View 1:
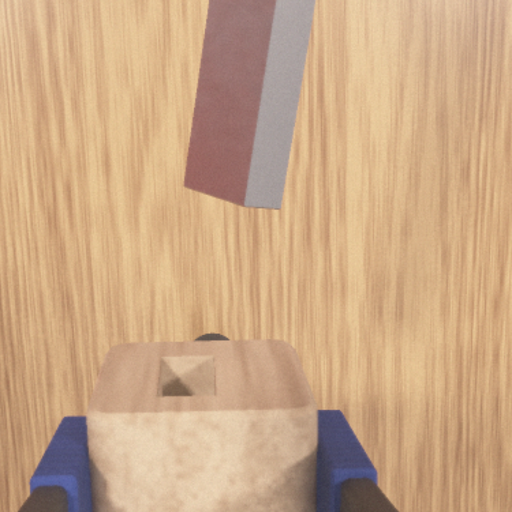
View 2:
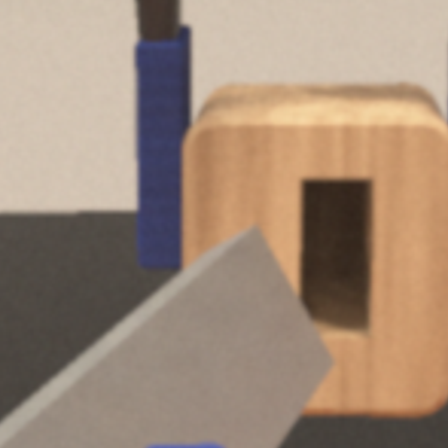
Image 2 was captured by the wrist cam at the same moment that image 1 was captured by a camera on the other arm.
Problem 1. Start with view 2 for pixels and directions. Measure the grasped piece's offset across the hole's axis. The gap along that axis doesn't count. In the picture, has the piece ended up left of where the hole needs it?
Yes
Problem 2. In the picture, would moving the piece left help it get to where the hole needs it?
No
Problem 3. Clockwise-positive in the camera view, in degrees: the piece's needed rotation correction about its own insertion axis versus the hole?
30°
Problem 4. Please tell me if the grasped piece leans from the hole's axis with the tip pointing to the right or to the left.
Right
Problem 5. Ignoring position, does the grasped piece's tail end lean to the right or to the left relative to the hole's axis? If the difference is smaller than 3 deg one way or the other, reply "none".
Left
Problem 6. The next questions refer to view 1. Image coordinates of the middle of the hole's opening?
[187, 374]
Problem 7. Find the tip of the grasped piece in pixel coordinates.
[229, 198]
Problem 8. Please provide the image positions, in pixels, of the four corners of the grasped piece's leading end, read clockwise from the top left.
[183, 187], [217, 190], [280, 210], [243, 207]
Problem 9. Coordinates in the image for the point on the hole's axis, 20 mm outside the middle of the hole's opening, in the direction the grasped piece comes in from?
[183, 240]
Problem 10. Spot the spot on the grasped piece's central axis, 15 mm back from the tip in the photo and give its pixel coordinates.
[246, 88]
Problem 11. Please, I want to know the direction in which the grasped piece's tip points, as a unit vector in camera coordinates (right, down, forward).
[-0.14, 0.96, 0.25]
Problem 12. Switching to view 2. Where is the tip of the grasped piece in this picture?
[271, 305]
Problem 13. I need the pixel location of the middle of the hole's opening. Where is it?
[335, 258]
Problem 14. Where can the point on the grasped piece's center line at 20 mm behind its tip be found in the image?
[230, 351]
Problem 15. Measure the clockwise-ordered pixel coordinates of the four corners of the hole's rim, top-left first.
[299, 178], [373, 178], [371, 338], [298, 337]
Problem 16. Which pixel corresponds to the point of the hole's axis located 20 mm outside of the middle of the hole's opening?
[337, 294]
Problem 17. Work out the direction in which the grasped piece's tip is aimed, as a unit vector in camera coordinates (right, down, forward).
[0.30, -0.20, 0.93]
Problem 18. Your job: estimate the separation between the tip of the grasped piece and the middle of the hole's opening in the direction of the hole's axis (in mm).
25.8 mm
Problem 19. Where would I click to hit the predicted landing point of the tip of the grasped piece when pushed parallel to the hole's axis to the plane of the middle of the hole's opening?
[277, 258]
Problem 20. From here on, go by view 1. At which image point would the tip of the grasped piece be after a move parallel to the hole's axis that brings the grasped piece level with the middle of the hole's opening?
[232, 373]
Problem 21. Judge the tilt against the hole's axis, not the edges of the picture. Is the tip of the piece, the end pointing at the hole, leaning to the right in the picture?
No
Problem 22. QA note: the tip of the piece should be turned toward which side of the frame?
Right
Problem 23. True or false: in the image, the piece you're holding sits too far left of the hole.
False
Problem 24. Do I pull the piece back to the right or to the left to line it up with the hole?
left
